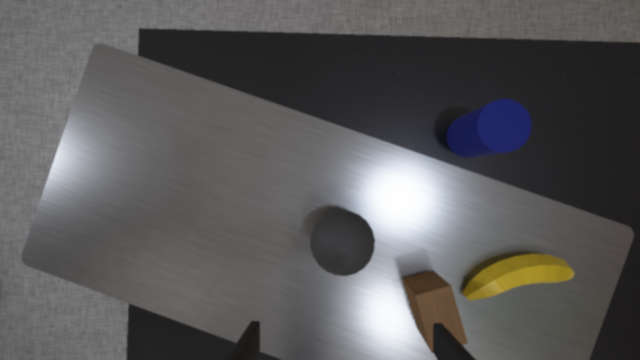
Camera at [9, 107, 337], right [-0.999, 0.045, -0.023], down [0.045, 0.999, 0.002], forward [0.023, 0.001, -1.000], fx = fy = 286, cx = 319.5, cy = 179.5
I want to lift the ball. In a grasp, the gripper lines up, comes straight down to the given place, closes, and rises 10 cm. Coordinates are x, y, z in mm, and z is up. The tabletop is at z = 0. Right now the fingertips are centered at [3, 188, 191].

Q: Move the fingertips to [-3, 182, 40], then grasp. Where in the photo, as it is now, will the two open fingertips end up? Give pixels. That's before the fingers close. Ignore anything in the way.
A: [298, 250] and [384, 251]

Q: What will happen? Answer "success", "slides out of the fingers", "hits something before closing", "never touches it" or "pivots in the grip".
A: success
